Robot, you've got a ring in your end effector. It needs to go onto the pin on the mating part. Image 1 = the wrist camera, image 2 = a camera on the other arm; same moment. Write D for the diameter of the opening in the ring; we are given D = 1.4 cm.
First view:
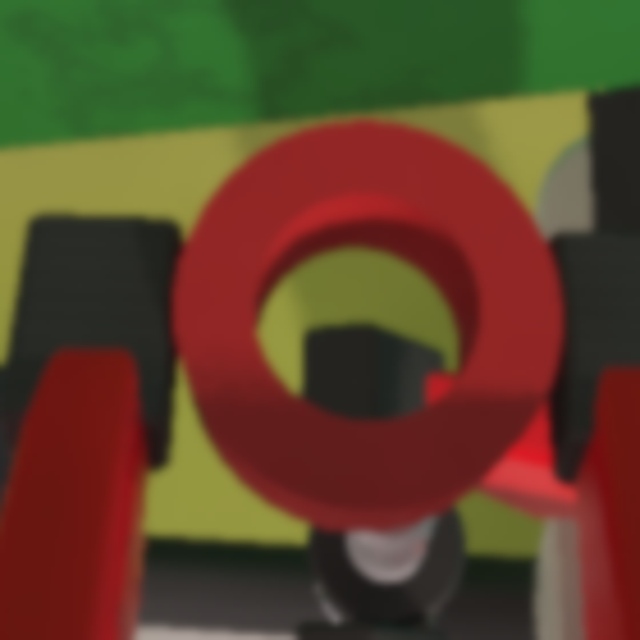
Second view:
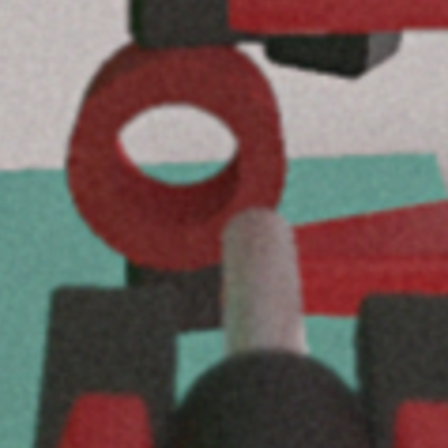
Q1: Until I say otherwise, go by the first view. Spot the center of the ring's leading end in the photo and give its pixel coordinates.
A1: (357, 348)
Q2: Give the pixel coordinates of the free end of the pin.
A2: (390, 499)
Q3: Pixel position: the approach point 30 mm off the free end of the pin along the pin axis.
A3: (397, 437)
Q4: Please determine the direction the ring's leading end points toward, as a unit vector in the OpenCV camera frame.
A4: [0.00, 0.45, 0.89]
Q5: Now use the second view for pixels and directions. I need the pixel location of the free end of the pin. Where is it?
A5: (258, 236)
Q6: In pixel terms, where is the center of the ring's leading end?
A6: (175, 168)
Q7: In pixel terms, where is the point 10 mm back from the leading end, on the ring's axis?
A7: (178, 137)
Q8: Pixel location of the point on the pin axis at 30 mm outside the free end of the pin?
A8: (252, 124)
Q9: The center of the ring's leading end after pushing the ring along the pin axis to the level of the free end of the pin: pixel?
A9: (172, 212)
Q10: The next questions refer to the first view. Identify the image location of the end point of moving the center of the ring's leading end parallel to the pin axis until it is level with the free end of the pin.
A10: (358, 377)
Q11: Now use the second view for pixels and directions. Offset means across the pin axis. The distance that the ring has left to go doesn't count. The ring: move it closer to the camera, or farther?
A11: Farther
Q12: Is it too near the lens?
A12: Yes
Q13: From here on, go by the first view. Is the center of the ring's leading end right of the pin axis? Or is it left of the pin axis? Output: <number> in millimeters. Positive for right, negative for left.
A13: -2.1
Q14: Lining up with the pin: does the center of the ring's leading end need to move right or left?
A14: right
